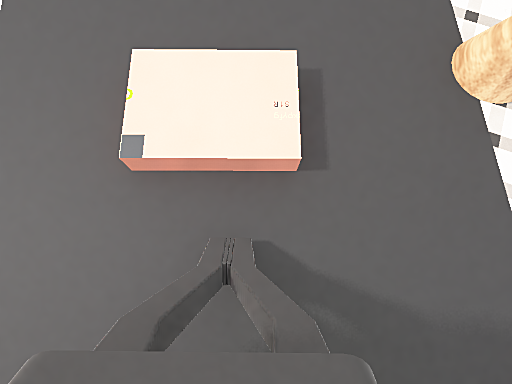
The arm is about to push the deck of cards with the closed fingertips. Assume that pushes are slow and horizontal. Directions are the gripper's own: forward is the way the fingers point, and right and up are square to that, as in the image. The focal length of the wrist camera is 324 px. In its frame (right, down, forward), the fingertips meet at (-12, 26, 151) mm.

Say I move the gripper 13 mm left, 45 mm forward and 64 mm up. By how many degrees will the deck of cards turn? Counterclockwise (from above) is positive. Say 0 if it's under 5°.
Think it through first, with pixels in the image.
The push goes from (230, 247) to (211, 98).
In the image, it goes mostly up.
The center of mass is at (214, 110).
The push's line passes through the center of mass.
Pushing up, through the center of mass, slides it with almost no turn.
Answer: 0

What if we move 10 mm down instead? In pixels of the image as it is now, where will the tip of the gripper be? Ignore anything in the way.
(230, 266)

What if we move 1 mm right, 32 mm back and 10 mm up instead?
(226, 265)
